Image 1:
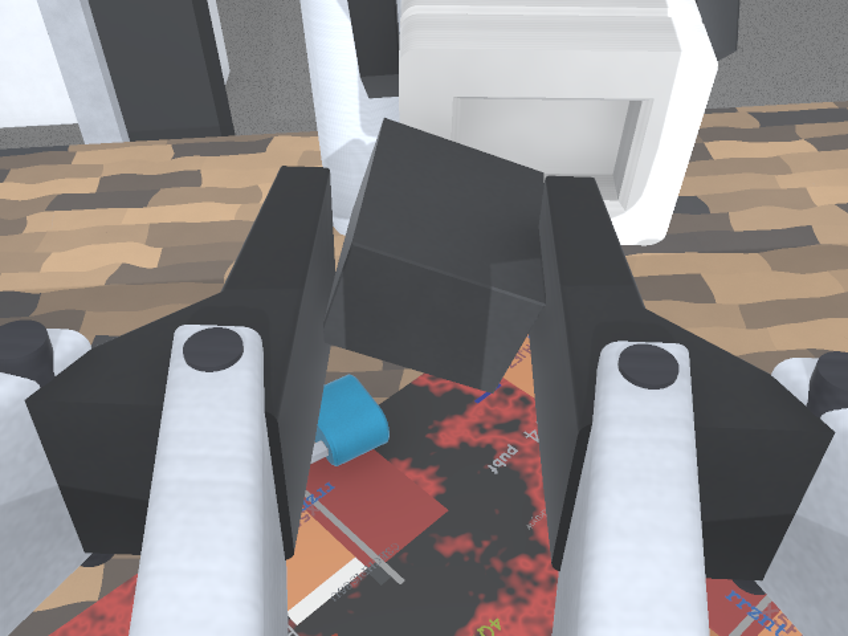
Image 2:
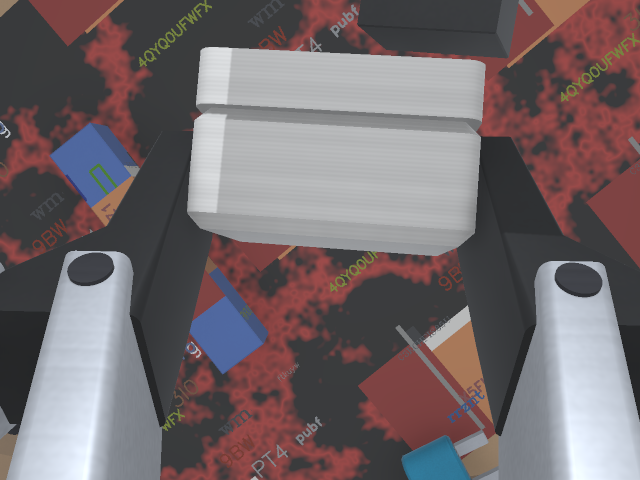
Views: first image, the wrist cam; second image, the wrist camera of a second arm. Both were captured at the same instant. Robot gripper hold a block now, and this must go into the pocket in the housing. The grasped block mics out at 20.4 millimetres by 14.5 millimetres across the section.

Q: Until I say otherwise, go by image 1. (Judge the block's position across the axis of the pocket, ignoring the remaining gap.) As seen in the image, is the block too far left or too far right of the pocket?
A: Too far left
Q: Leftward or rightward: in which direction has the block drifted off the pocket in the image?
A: Leftward
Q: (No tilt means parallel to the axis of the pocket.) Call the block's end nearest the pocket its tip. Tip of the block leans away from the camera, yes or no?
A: Yes
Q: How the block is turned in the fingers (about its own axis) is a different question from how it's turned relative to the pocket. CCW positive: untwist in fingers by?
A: +17°
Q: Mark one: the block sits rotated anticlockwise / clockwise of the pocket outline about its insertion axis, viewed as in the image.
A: clockwise
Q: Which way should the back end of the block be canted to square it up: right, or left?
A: It should be canted right.
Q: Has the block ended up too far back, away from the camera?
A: No
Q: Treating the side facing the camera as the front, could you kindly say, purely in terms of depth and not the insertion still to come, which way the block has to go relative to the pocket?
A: Toward the back
